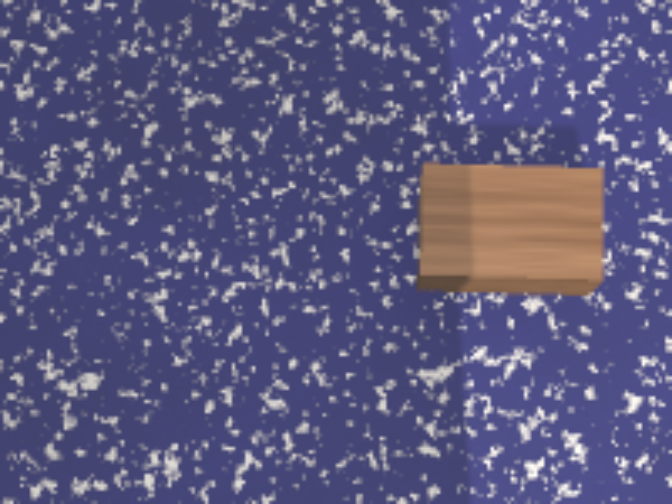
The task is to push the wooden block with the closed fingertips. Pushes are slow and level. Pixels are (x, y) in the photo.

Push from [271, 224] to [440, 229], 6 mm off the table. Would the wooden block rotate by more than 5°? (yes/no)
no

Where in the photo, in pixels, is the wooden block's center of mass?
[507, 230]

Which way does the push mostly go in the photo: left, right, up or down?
right
